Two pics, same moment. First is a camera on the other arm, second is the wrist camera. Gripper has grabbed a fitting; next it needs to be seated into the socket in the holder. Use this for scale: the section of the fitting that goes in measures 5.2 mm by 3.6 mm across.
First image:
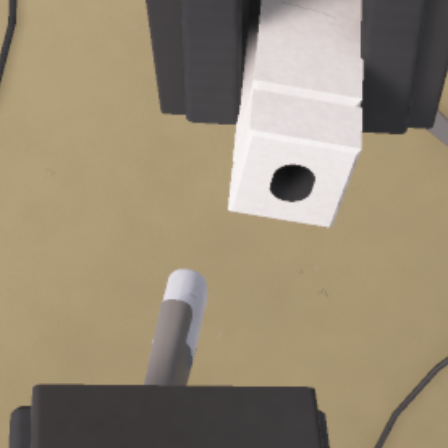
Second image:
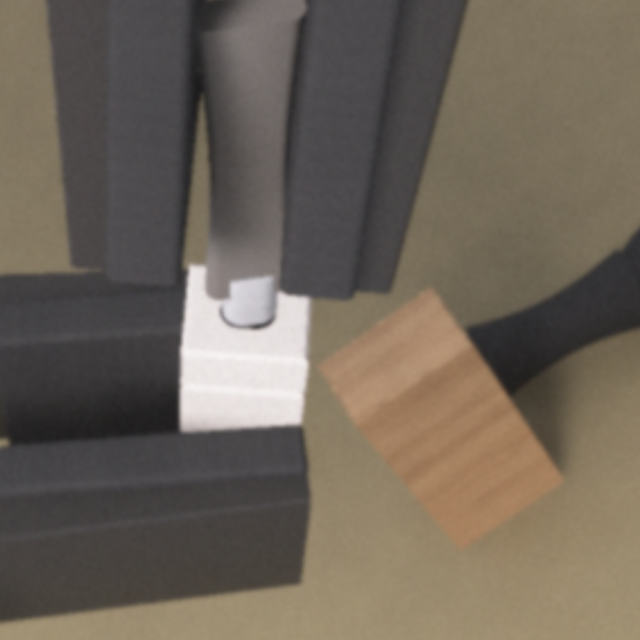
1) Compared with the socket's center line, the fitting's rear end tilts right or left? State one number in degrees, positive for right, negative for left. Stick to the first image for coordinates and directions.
-5

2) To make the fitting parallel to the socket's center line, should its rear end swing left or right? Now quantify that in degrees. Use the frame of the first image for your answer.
5° right

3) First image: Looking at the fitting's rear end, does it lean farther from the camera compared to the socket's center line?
No

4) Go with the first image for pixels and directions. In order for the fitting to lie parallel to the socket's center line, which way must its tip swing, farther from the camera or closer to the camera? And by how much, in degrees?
3° closer

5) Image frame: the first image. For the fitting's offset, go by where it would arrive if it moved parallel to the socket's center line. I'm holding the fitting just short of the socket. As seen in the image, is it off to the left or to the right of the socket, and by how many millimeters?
To the left, 9.2 mm

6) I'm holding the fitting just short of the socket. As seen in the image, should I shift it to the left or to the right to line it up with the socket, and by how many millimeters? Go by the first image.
To the right, 9.2 mm

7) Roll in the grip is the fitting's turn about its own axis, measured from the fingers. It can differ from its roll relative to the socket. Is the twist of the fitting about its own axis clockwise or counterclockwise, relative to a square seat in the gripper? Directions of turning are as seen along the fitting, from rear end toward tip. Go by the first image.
Counterclockwise

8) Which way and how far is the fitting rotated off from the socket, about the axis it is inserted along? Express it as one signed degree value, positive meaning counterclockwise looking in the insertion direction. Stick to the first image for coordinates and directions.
+12°

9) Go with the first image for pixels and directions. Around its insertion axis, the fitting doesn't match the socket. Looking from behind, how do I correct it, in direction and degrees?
Clockwise by 12°

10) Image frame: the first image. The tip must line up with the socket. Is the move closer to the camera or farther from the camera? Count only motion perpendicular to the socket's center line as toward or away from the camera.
Farther

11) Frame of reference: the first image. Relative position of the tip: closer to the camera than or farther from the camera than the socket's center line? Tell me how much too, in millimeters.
0.8 mm closer
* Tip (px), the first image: (188, 285)
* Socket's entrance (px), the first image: (292, 183)
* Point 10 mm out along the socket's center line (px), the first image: (287, 262)
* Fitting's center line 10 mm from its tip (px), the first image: (167, 373)
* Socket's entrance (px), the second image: (248, 311)
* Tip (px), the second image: (250, 308)
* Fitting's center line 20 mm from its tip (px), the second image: (249, 194)
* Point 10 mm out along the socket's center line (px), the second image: (251, 255)
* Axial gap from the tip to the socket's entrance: 14.4 mm
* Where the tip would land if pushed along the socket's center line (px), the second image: (244, 387)
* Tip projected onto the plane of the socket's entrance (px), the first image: (202, 169)
